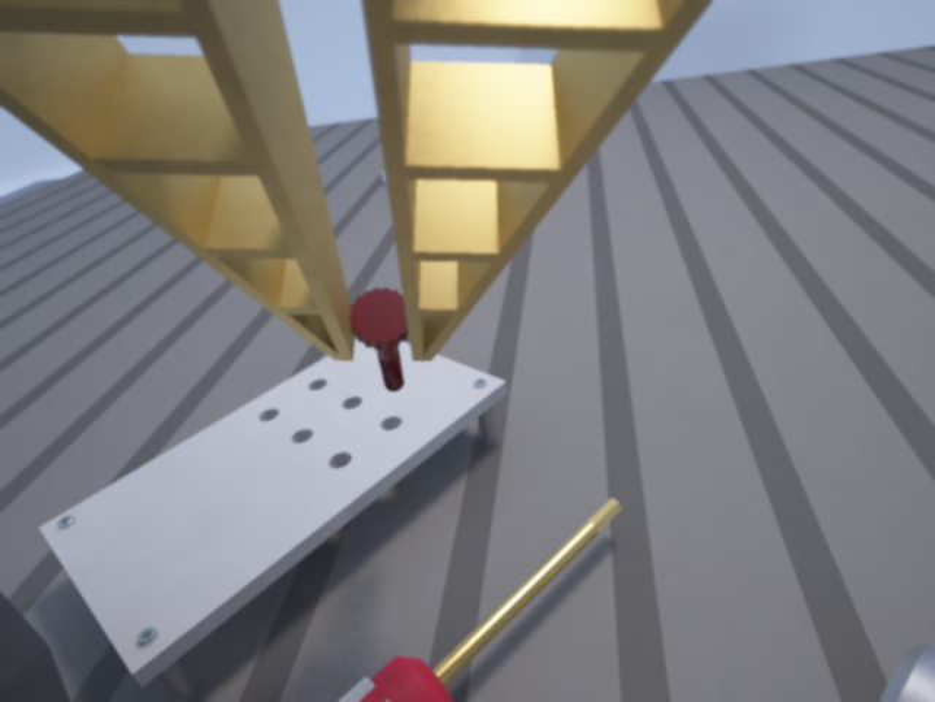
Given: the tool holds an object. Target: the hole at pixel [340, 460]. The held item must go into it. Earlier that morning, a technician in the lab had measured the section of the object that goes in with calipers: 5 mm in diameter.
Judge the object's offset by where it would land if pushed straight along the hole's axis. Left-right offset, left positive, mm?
-18 mm
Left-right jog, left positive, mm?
18 mm
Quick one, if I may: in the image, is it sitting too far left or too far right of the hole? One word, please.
right
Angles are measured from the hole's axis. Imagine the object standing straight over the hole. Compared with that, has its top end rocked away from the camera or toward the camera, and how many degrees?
Toward the camera, 35 degrees.
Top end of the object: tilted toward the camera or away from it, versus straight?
Toward
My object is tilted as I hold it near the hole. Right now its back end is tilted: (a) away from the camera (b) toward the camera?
b
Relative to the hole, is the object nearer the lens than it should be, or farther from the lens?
Nearer
